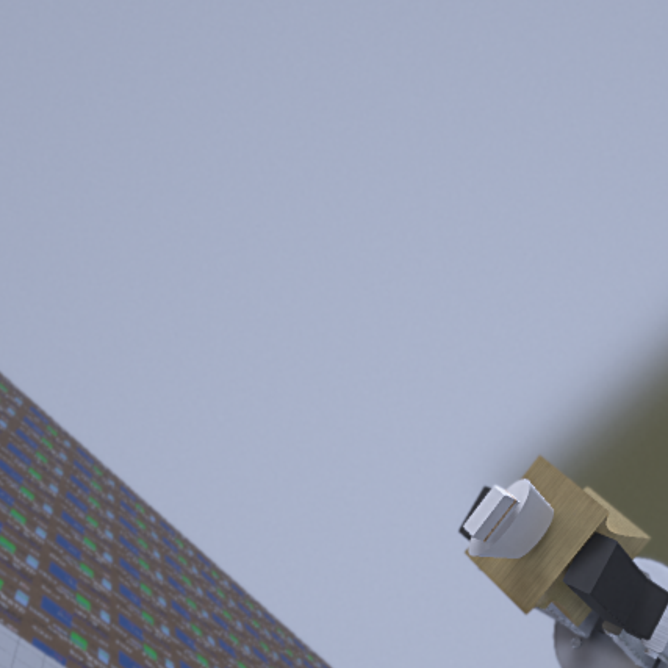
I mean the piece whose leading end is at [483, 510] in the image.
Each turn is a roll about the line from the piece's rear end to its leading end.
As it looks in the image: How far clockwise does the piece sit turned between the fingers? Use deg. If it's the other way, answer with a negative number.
+16.2
